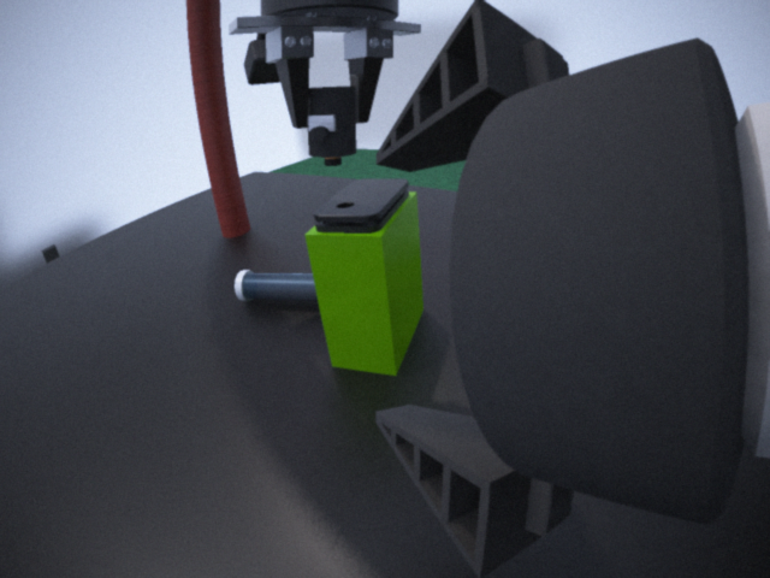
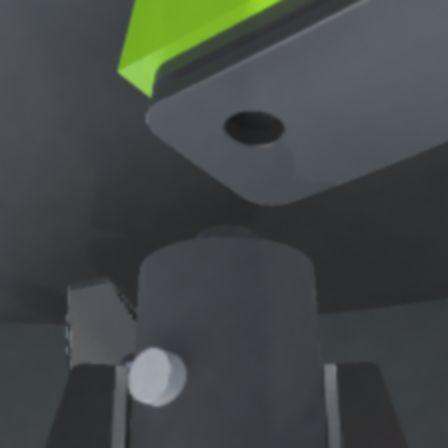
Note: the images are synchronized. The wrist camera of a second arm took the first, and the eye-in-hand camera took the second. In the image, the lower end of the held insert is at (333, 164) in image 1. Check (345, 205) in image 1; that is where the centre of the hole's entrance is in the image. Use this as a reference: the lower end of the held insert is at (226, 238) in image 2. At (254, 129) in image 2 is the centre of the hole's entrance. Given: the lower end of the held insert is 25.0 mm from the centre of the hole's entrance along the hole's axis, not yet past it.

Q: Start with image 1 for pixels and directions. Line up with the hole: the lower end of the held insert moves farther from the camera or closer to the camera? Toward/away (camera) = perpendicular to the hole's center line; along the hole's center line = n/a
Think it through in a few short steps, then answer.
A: Image 1: tip at (333, 164), hole at (345, 205)
Image 2: tip at (226, 238), hole at (254, 129)
Let g be the gap along the axis, d the offset away from image 1's camera, and s the offset to the right in image 1
s ≈ -3.8 mm
In image 1 it looks 24.2 mm out along the axis: 0.95 g + 0.3 d = 24.2
In image 2 it looks 18.3 mm out along the axis: 0.8 g - 0.55 d + 0.24 s = 18.3
Solving: g = 25.0 mm, d = 1.5 mm
=> Closer

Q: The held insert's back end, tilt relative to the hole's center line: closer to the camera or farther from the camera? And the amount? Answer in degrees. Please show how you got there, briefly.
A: If it were straight, the held insert would be seen about 78° from end-on
It's seen about 79° from end-on
Its back end leans 79 - 78 = 1° farther from the camera, so its tip points closer to the camera
=> Farther, 1 degree

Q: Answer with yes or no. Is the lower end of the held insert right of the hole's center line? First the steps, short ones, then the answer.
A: Tip at (333, 164), hole at (345, 205)
Gap along the axis ≈ 25.0 mm
Pushed straight in, it lands at (338, 205)
Its miss has a component of 6.5 px left
Scale that way ≈ 1.69 px/mm
Offset = 6.5 / 1.69 = 3.8 mm
=> No
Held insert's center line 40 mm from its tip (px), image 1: (331, 95)
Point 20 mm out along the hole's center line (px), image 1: (340, 172)
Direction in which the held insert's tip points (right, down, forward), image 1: [0.00, 0.87, 0.49]
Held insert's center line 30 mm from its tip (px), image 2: (227, 415)
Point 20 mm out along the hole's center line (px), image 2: (246, 222)
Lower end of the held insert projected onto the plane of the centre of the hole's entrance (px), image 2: (238, 119)
